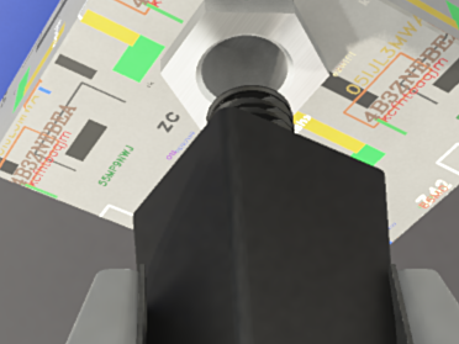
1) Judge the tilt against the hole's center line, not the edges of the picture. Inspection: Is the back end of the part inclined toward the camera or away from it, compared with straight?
The back end is inclined 3° away from the camera.

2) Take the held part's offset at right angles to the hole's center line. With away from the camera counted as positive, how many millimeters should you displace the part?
1.7 mm

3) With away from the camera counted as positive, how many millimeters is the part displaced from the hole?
-1.7 mm

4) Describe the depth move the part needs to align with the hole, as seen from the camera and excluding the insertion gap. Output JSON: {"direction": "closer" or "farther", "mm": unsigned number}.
{"direction": "farther", "mm": 1.7}
